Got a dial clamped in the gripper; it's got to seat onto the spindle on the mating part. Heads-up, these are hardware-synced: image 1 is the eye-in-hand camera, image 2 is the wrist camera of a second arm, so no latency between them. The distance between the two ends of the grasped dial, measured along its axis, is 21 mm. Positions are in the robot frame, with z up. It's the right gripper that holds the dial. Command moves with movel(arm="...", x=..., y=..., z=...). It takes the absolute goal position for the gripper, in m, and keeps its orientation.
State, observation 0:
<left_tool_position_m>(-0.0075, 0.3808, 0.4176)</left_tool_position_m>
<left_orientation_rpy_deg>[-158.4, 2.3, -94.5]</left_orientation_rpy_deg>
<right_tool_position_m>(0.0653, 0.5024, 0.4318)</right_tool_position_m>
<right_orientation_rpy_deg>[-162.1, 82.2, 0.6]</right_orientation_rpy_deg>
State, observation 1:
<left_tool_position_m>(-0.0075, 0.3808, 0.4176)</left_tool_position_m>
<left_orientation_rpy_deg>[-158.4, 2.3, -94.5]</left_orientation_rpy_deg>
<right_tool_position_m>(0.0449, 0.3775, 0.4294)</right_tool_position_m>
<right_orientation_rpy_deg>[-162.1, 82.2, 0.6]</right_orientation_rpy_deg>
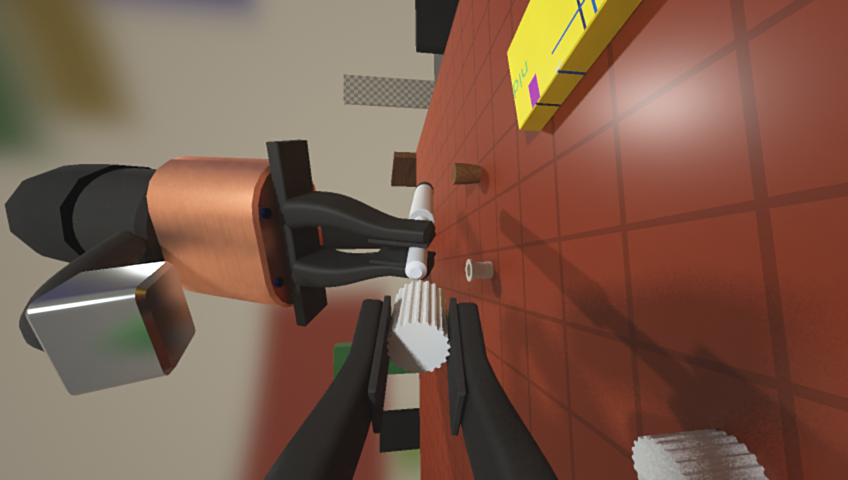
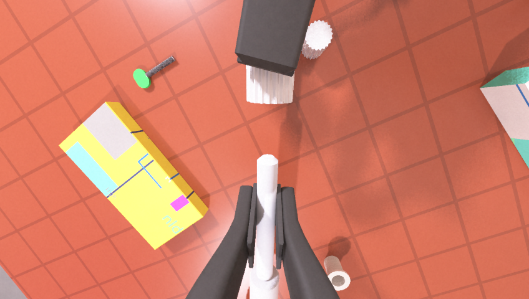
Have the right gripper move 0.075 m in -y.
movel(arm="right", x=0.0449, y=0.3025, z=0.4294)
